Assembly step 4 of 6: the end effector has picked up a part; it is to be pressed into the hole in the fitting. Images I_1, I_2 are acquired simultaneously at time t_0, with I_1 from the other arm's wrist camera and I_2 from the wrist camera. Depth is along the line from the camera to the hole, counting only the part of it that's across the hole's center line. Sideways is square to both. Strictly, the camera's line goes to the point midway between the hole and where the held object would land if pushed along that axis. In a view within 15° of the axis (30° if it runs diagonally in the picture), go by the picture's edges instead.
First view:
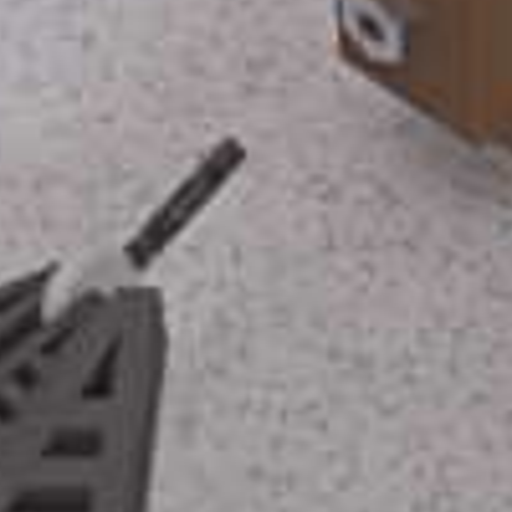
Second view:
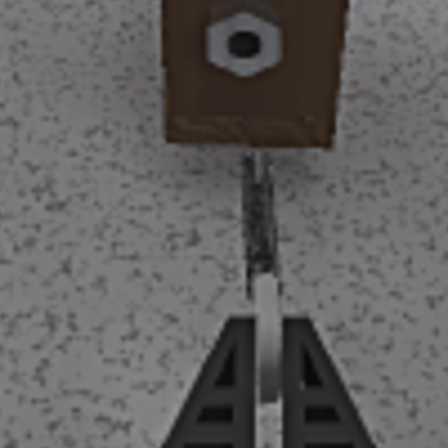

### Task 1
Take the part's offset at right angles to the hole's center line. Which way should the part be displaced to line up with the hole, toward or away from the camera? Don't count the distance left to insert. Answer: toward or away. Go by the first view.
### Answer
away
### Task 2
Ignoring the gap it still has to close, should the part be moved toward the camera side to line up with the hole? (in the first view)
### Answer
No
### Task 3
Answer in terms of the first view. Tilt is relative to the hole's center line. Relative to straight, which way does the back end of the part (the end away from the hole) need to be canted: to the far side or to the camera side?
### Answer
Camera side
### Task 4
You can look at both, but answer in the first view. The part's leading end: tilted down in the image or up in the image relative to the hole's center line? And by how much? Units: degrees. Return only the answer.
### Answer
8 degrees up
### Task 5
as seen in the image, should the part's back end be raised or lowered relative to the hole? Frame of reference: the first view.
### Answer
it should be raised.
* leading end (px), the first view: [237, 146]
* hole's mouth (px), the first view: [370, 27]
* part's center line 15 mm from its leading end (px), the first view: [152, 239]
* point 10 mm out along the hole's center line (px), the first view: [316, 72]
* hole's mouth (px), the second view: [244, 45]
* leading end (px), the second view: [256, 161]
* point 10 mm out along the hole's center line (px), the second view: [243, 89]
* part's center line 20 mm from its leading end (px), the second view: [264, 302]
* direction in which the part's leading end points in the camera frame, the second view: [-0.06, -0.77, 0.64]
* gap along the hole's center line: 25.2 mm
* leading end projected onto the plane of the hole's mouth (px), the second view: [257, 39]
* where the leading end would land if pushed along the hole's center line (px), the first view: [381, 29]
